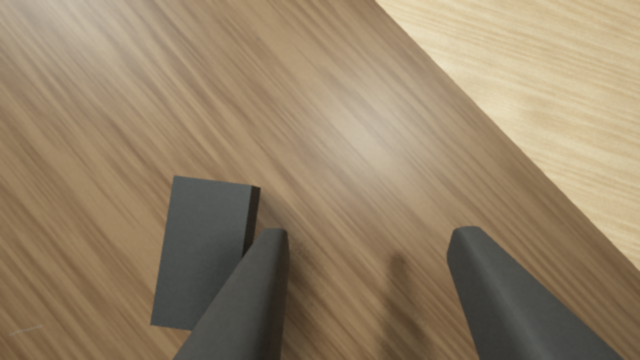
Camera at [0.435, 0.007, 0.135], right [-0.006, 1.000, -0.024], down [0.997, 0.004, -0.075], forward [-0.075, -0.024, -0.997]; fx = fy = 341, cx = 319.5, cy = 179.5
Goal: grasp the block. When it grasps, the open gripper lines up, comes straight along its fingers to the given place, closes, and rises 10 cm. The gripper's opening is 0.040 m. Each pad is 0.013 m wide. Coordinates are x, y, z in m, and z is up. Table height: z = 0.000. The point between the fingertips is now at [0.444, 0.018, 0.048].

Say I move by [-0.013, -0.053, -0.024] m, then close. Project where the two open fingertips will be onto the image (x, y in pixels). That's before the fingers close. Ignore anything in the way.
[136, 194] and [257, 192]

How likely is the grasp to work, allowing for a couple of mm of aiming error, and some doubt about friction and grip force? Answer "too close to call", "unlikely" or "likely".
unlikely

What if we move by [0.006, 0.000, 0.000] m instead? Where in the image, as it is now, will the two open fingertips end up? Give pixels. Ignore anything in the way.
[288, 268] and [449, 267]

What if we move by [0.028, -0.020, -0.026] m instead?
[236, 323] and [360, 322]
